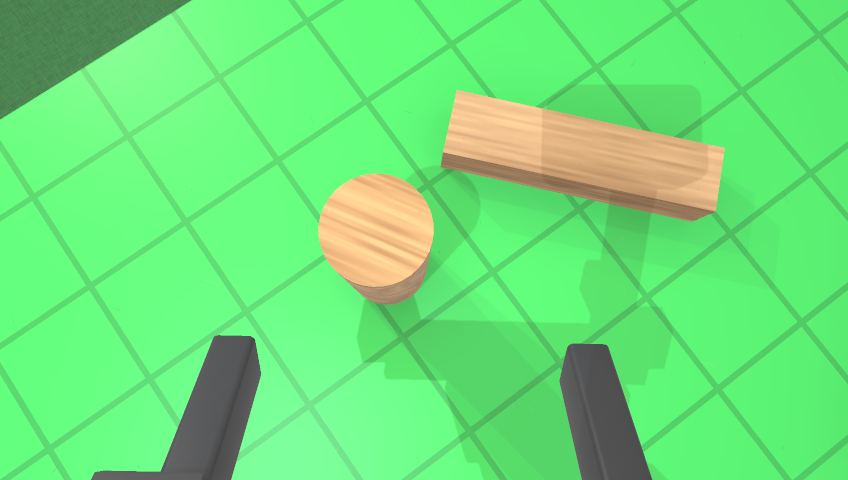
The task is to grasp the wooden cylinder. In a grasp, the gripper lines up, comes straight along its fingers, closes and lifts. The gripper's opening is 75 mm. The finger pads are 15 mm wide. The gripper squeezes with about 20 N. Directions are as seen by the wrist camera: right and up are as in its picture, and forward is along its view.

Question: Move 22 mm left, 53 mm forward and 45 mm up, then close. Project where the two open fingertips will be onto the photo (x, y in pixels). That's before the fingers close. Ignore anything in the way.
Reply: [235, 189] and [460, 195]

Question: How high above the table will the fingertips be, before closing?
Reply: 90 mm

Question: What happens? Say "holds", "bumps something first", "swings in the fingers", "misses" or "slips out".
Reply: holds

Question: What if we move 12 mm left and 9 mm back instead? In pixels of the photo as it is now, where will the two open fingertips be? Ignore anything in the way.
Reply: [195, 360] and [517, 367]

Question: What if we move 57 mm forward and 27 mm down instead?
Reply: [304, 403] and [524, 407]

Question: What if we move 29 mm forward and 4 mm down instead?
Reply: [286, 348] and [540, 354]

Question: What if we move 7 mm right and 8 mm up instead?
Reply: [285, 318] and [588, 326]

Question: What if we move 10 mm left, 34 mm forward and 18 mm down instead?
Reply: [256, 393] and [503, 398]

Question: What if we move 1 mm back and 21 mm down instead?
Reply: [258, 438] and [562, 445]
